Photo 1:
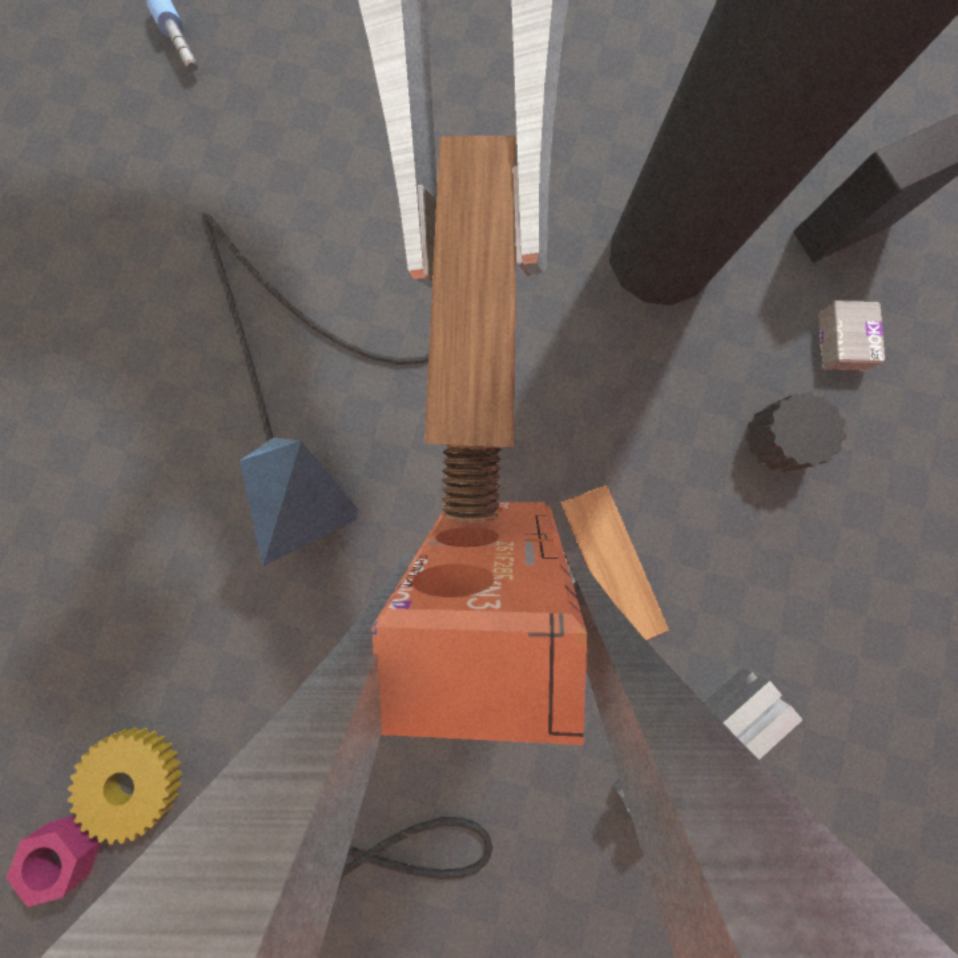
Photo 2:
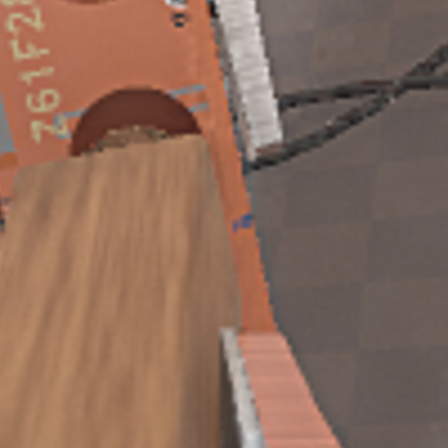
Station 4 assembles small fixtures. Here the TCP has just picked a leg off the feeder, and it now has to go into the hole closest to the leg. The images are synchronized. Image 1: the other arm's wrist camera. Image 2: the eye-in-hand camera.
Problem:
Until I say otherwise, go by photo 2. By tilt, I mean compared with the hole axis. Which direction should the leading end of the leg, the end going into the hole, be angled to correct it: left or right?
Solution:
left

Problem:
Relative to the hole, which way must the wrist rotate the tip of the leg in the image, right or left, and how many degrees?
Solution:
Left, 2.4 degrees

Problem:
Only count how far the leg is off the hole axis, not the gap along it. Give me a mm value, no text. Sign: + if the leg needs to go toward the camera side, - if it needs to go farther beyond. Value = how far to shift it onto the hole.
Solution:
2.6

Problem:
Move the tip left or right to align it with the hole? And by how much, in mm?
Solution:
left, 0.1 mm

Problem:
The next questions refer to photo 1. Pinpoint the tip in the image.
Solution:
[470, 515]

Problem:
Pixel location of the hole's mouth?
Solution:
[467, 536]

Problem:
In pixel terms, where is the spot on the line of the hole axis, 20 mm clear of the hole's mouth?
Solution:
[466, 463]

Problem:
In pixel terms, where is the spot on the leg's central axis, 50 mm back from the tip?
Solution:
[475, 324]

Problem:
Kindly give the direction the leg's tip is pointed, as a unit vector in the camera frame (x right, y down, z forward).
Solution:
[-0.03, 0.98, 0.19]

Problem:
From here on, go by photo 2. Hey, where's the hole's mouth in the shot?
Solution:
[137, 152]

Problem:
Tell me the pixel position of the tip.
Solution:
[137, 184]

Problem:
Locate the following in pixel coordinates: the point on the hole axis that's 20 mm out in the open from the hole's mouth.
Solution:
[136, 202]

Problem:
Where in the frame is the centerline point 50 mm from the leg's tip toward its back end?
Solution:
[112, 352]

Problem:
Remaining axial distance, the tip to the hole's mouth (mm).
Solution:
5.2 mm

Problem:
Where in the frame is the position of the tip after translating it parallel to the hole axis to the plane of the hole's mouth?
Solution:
[138, 172]

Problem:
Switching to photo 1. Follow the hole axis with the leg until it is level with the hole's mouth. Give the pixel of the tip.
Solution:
[470, 533]

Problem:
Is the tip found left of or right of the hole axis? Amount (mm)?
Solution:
right, 0.8 mm

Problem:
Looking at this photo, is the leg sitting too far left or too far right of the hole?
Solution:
It's sitting too far right.
